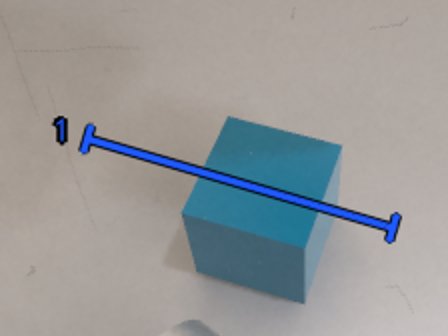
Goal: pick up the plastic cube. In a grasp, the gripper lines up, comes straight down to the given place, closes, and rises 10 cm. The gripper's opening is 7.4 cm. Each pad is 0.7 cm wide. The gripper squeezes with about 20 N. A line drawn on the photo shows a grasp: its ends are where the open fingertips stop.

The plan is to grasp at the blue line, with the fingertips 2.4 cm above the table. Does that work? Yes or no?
Yes
